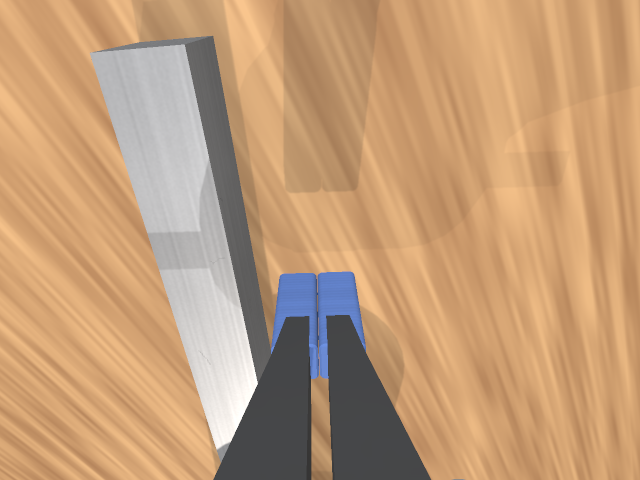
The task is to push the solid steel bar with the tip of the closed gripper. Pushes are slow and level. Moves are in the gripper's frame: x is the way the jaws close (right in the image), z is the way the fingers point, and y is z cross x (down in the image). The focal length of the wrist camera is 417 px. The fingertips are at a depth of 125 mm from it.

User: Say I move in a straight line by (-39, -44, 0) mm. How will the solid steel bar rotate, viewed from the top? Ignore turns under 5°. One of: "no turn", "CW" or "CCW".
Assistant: CCW

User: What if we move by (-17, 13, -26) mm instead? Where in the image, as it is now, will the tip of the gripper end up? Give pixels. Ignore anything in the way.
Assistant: (253, 388)

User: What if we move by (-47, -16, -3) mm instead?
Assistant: (143, 251)

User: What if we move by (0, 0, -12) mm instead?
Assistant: (317, 312)
